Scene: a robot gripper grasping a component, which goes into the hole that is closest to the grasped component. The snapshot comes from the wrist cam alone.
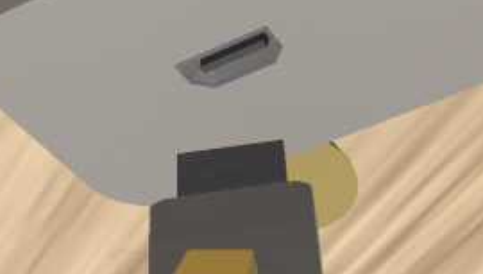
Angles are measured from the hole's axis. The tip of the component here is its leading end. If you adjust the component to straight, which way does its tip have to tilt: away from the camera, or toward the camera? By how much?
Away from the camera, 3 degrees
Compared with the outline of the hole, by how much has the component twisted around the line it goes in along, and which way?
Clockwise, 27°.
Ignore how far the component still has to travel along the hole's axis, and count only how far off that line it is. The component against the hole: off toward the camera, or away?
away
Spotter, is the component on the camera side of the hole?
No
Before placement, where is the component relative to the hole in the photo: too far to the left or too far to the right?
It's too far to the right.
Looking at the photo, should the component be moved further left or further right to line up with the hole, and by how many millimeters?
Further left, 2.5 mm
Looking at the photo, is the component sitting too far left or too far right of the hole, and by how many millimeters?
Too far right, 2.5 mm
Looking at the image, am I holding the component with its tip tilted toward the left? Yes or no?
Yes
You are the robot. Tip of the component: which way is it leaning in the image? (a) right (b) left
b
